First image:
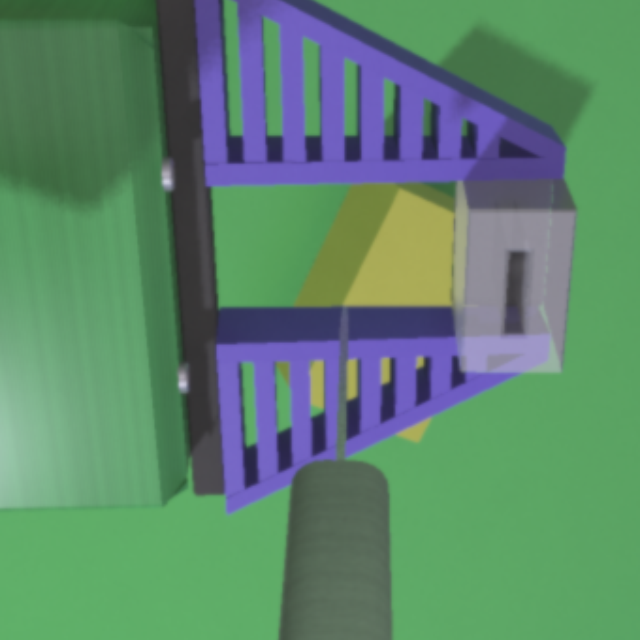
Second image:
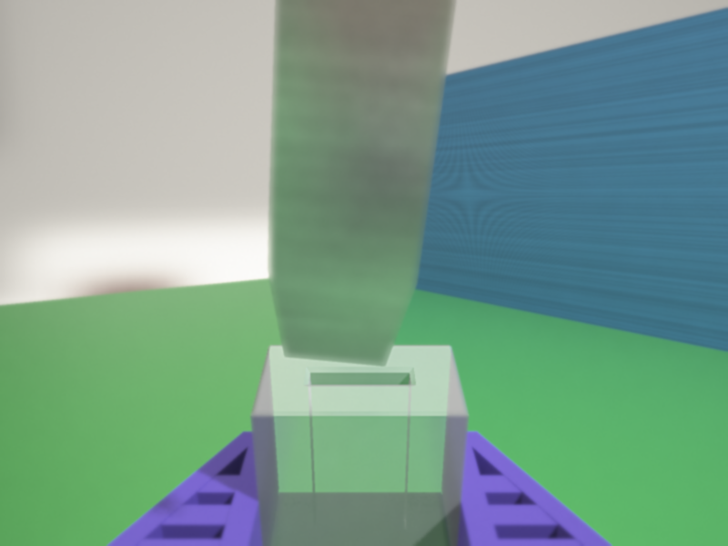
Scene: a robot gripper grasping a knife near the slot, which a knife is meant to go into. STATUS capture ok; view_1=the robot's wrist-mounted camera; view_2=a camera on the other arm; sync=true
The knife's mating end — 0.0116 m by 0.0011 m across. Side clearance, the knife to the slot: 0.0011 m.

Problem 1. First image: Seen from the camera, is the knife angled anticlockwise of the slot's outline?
No

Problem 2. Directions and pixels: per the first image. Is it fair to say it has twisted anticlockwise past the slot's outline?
No

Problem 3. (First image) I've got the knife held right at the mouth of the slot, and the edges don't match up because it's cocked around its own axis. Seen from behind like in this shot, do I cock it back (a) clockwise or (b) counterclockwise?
b

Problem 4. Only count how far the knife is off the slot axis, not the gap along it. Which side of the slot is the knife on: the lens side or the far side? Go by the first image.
the lens side

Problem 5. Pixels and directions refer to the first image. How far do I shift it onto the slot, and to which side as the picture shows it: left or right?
26.1 mm to the right

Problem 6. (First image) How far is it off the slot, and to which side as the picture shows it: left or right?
26.1 mm to the left

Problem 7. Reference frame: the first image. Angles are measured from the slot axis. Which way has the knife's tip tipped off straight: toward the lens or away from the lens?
Toward the lens, by 5°.

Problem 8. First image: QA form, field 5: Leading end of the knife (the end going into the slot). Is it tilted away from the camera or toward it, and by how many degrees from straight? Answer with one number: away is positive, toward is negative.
-5°
